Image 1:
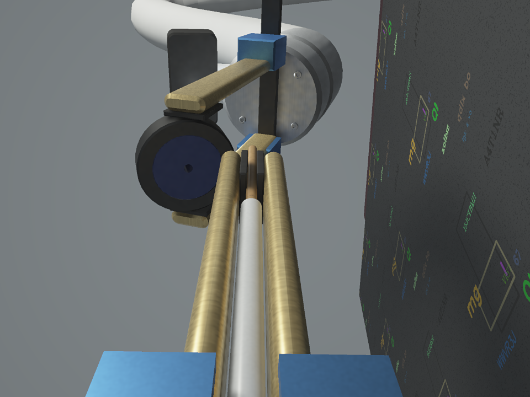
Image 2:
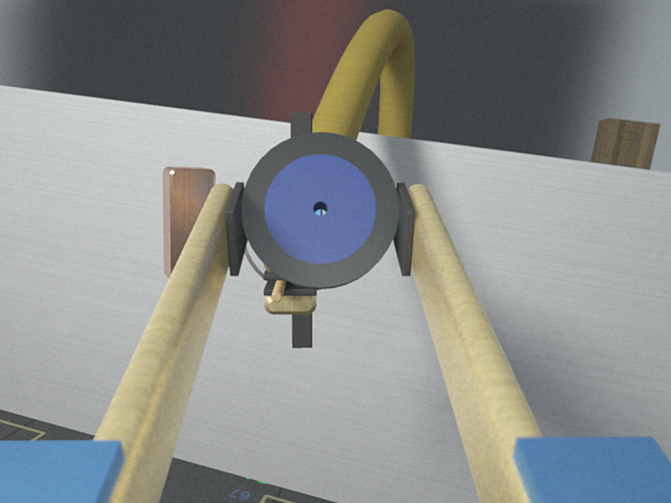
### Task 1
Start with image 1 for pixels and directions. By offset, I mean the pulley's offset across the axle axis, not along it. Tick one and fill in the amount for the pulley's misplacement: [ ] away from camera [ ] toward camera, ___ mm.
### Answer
Away from camera, 19 mm
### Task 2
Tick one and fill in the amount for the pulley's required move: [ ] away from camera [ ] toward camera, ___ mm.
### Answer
Toward camera, 19 mm
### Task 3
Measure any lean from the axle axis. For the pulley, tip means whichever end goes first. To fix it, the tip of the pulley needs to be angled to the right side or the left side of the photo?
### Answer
It needs to be angled to the left side.
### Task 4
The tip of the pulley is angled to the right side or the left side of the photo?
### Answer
It is angled to the right side.
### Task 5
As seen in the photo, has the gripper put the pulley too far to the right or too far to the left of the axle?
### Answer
It has put it too far to the left.
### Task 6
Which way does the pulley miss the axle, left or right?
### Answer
left
